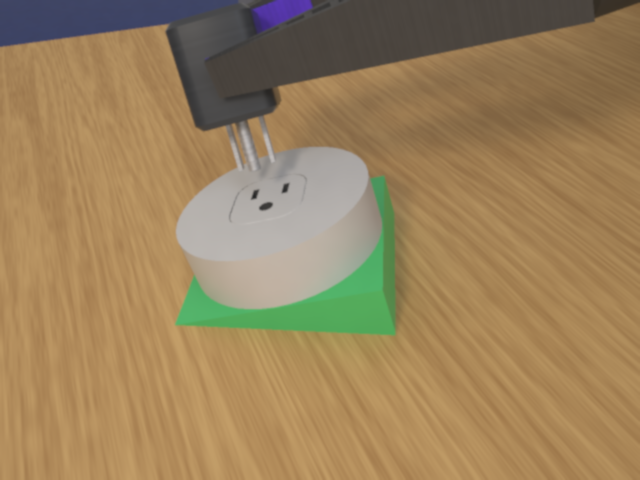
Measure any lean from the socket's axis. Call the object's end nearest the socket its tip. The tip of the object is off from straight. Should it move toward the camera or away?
away
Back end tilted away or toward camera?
away
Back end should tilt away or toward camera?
toward
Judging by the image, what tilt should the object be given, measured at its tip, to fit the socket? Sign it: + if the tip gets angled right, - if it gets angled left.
5.0°
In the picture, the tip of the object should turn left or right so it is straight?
right
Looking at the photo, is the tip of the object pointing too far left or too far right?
It's pointing too far left.
